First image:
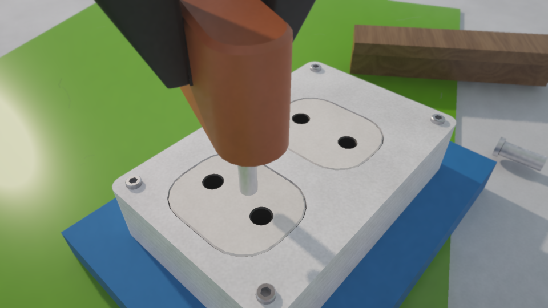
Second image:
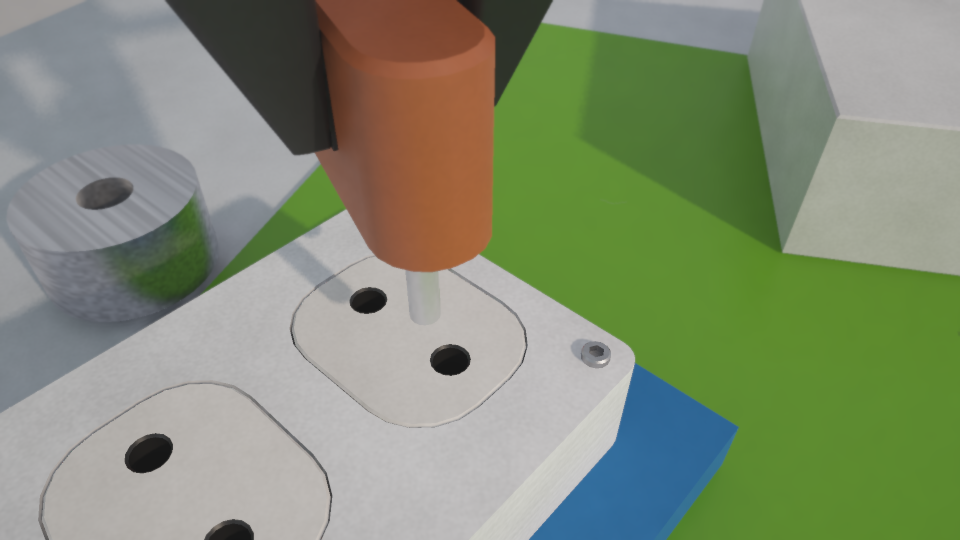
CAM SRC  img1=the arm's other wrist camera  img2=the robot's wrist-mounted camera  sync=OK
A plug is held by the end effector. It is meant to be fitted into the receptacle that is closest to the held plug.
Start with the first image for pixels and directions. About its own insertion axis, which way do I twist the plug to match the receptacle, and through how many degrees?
Counterclockwise, through 22 degrees.
